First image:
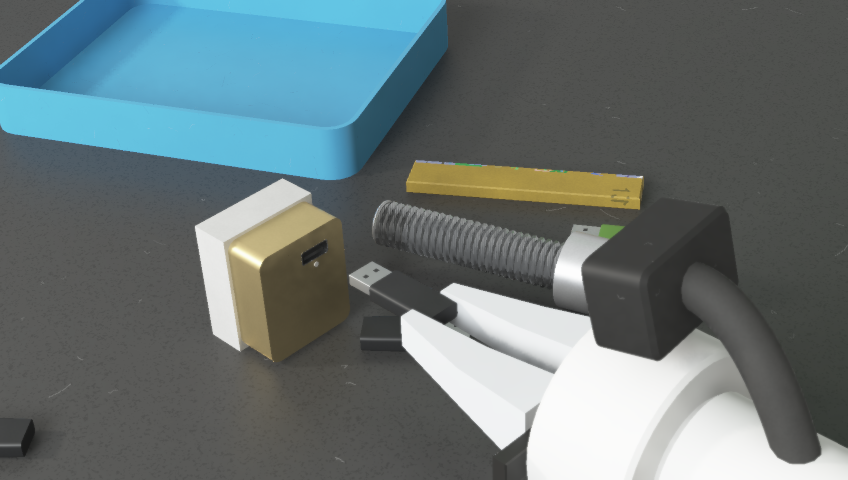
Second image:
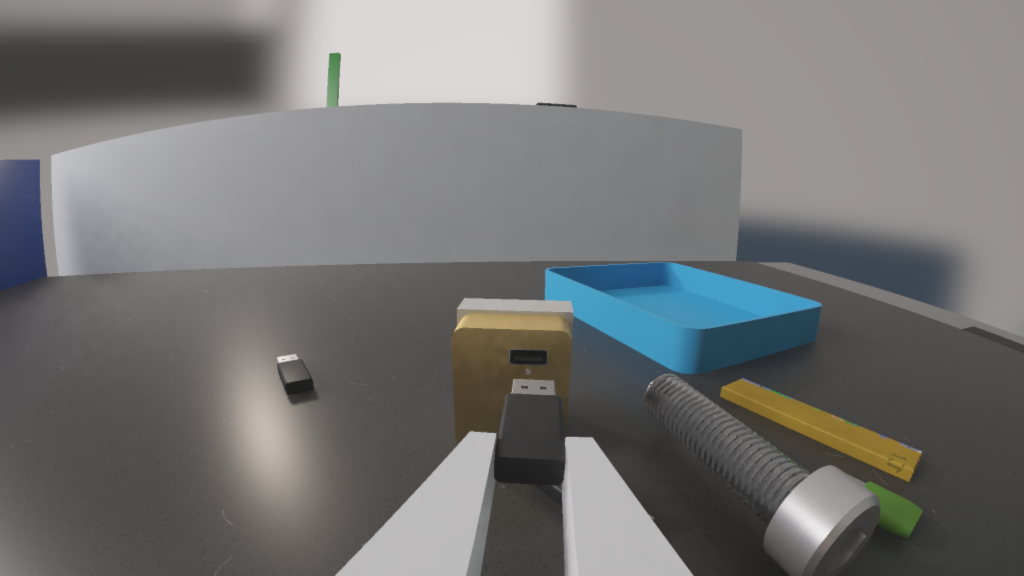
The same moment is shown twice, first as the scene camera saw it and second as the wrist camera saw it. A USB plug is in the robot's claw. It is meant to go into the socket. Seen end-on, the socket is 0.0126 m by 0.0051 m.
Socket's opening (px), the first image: [314, 252]
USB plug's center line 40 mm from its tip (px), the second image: [529, 465]
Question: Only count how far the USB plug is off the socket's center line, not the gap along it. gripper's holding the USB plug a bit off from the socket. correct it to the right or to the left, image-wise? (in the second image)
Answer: to the left
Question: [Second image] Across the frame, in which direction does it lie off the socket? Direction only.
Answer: right
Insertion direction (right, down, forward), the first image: [-0.72, -0.36, 0.60]
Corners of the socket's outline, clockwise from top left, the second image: [510, 349], [547, 350], [546, 364], [510, 363]
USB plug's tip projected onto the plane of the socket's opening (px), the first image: [319, 249]
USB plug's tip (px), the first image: [360, 272]
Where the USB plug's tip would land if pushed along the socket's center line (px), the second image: [535, 357]
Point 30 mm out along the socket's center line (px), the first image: [369, 282]
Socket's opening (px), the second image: [528, 357]
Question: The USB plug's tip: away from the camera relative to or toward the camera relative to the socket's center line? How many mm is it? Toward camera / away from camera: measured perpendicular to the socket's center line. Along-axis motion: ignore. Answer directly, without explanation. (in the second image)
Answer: 0 mm
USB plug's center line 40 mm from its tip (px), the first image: [438, 315]
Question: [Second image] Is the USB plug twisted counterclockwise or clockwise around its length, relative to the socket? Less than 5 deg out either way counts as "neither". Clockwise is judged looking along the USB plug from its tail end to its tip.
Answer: neither
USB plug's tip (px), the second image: [533, 386]
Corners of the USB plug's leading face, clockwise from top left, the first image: [348, 274], [372, 260], [372, 270], [349, 284]
